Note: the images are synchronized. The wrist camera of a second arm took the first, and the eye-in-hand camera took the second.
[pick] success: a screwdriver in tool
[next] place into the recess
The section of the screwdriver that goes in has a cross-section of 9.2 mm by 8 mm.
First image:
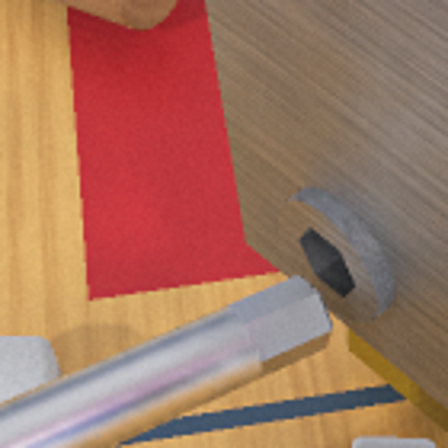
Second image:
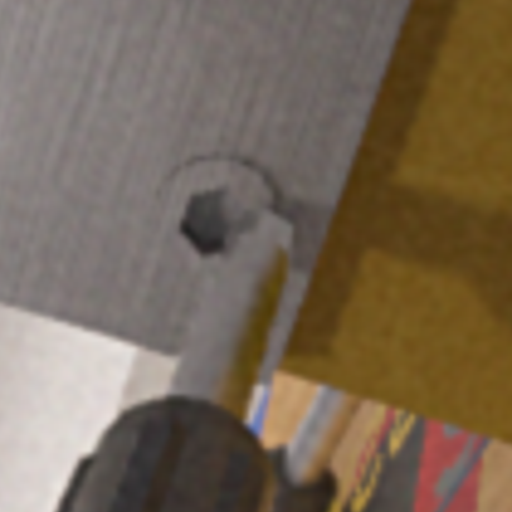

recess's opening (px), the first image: (327, 263)
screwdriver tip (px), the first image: (316, 310)
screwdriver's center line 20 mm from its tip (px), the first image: (162, 378)
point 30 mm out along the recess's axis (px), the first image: (116, 417)
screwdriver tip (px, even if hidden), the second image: (262, 239)
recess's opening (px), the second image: (214, 222)
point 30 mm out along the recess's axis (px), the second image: (218, 270)
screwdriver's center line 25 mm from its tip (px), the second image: (237, 311)
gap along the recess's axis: 2 mm
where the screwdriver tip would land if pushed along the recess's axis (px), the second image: (261, 236)
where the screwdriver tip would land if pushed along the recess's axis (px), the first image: (330, 299)

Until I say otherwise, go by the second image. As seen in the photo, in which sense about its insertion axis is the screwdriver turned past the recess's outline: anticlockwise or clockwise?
anticlockwise

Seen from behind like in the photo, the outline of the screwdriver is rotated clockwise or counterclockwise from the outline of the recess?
counterclockwise

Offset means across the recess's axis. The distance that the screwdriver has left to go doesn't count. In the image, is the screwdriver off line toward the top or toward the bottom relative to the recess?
Toward the bottom

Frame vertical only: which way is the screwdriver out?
Toward the bottom

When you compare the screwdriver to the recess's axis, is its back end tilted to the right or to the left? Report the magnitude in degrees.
8.2° left

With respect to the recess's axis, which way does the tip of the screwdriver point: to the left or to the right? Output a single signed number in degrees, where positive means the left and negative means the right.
-8.2

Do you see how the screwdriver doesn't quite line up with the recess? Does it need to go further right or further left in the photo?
It needs to go further left.

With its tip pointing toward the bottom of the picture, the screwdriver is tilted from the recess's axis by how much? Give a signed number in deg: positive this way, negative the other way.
-8.9

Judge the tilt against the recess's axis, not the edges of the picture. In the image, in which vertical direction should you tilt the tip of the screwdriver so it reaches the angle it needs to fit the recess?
Down
